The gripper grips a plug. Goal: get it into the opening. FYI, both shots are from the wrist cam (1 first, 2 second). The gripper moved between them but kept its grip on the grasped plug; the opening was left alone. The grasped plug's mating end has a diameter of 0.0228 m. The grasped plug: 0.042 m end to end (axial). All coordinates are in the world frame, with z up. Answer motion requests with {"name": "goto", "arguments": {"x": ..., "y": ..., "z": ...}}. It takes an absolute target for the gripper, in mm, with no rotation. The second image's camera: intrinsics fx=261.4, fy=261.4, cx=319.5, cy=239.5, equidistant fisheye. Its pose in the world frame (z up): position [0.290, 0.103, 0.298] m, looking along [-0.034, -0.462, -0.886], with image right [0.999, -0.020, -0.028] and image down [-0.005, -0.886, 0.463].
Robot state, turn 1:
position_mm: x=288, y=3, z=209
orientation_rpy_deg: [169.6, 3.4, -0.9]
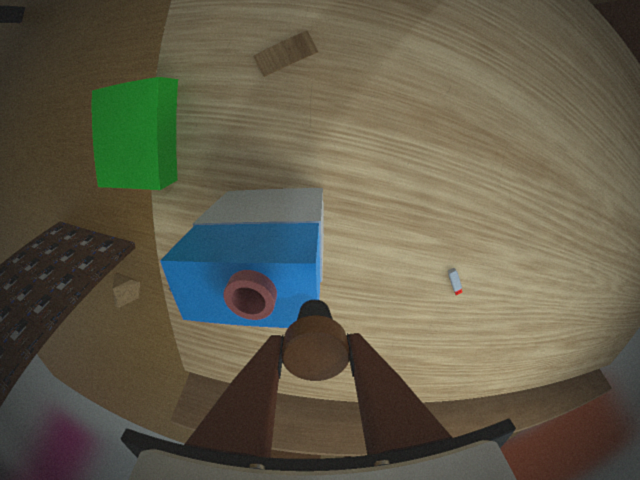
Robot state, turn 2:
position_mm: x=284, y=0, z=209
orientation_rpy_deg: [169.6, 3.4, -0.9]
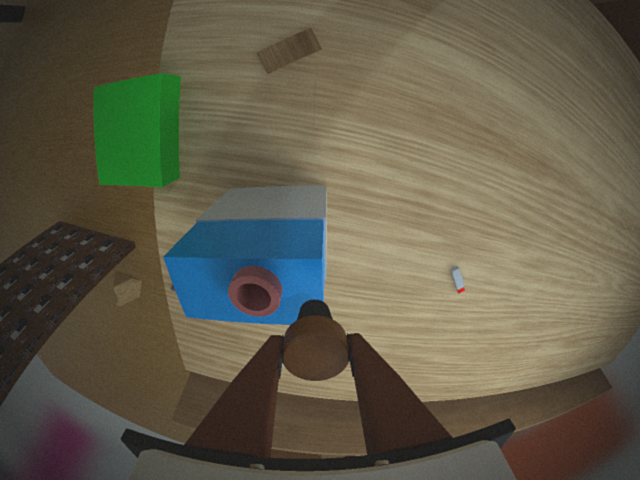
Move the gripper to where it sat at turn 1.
{"name": "goto", "arguments": {"x": 288, "y": 3, "z": 209}}
